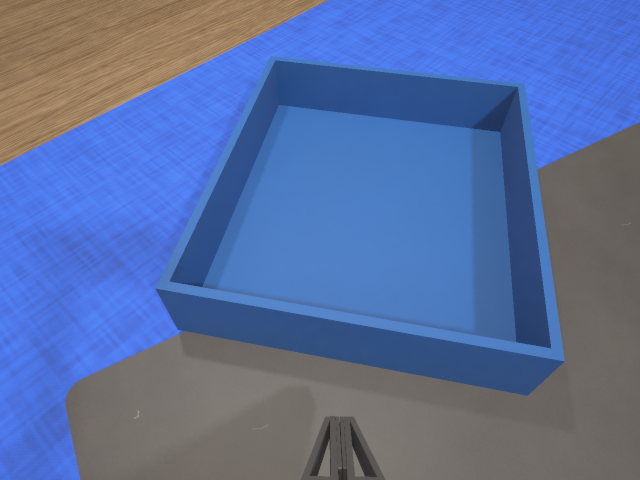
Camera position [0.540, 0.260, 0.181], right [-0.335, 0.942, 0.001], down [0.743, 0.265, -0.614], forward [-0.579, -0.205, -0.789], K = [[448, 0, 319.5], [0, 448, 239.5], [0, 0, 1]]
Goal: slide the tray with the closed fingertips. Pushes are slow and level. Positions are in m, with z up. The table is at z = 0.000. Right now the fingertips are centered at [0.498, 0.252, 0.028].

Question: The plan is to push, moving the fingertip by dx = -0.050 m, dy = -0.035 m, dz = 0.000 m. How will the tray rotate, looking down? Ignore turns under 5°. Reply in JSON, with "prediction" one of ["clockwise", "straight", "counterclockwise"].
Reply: {"prediction": "clockwise"}
